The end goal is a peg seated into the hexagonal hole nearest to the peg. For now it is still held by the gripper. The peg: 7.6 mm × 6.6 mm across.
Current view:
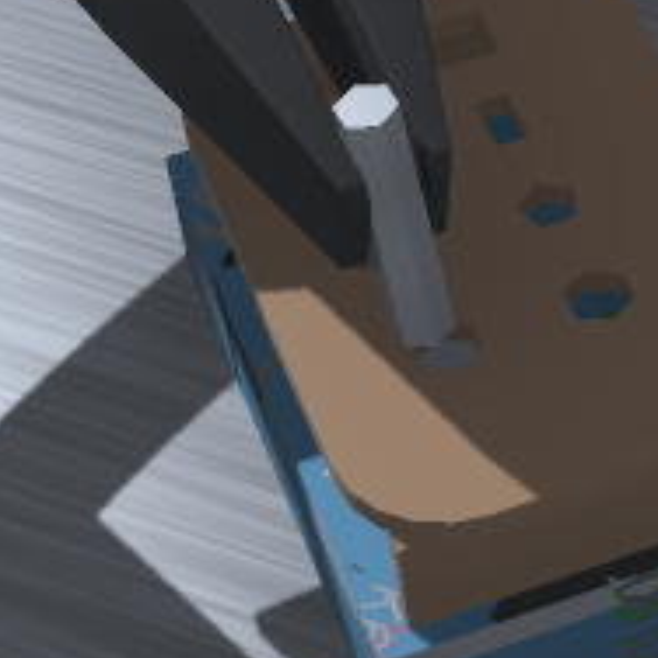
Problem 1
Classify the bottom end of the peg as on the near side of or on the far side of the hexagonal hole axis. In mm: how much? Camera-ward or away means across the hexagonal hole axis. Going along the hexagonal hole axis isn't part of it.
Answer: Near side, 1.3 mm
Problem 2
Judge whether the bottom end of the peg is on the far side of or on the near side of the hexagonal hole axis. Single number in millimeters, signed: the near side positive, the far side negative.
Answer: 1.3
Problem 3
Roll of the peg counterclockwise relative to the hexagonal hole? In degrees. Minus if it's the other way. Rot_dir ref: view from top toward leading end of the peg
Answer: 5
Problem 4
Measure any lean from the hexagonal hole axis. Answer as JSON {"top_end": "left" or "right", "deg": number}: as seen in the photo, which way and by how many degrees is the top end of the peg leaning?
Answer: {"top_end": "left", "deg": 5}
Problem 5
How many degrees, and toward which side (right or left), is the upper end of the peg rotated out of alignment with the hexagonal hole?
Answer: 5° to the left
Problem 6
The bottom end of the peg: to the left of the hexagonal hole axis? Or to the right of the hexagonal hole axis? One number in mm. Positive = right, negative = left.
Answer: -2.4
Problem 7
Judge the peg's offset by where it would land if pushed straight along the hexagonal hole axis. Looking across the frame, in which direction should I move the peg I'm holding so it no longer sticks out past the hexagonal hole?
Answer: To the right.
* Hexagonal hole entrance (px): [447, 344]
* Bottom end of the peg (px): [424, 325]
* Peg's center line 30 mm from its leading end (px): [377, 149]
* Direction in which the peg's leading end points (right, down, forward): [0.18, 0.70, 0.69]
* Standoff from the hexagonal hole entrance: 5.4 mm
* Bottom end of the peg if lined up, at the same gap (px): [443, 314]
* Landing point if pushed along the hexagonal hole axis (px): [428, 355]
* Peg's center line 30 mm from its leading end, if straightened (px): [398, 146]
